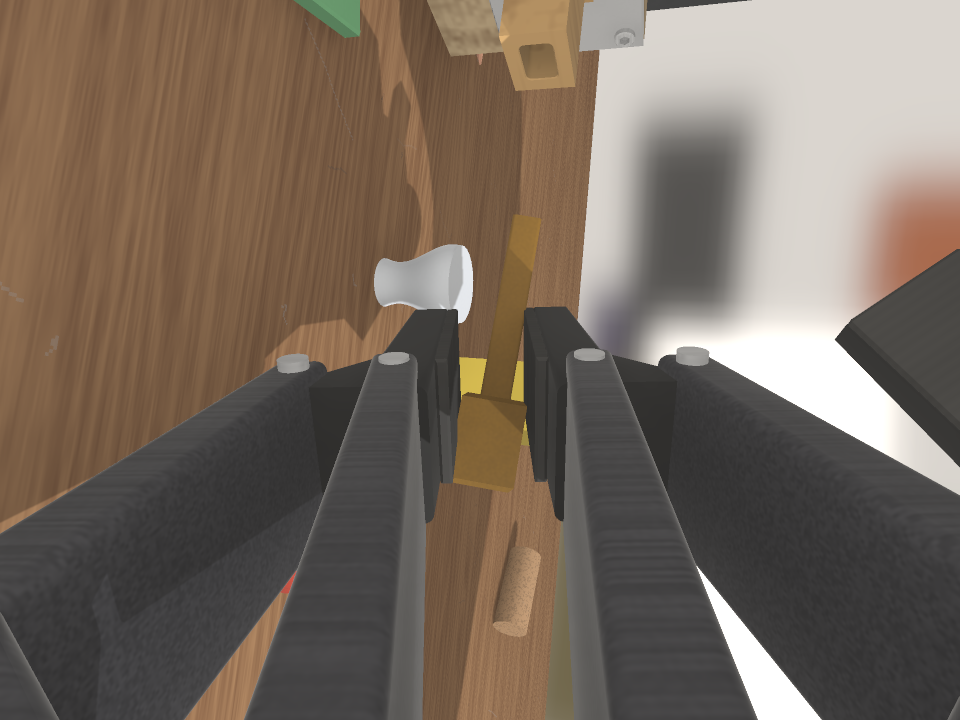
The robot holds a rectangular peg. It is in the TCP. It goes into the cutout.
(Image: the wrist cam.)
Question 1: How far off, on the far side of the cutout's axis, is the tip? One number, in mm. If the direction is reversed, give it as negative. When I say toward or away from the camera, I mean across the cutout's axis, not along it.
5.5
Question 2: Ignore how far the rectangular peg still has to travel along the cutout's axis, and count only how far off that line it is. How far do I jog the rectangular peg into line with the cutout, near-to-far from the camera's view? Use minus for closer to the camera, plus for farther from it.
-5.5 mm
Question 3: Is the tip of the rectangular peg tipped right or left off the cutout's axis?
Right
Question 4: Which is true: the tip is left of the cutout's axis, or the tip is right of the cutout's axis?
Right
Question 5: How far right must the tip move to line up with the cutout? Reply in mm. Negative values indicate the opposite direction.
-1.5
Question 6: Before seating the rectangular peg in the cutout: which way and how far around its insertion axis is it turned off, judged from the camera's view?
clockwise 14.1°
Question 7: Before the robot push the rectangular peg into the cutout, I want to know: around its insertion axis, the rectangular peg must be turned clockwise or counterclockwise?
Counterclockwise
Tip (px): (526, 225)
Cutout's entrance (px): (538, 62)
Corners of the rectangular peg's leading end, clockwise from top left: (512, 213), (541, 218), (538, 236), (511, 231)
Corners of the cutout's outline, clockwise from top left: (517, 46), (551, 43), (558, 77), (526, 80)
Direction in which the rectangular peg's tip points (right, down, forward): [0.18, -0.97, 0.19]
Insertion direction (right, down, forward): [0.13, -0.97, 0.20]
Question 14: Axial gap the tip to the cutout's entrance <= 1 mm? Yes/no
No
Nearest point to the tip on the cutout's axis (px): (520, 213)
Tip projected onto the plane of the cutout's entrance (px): (543, 79)
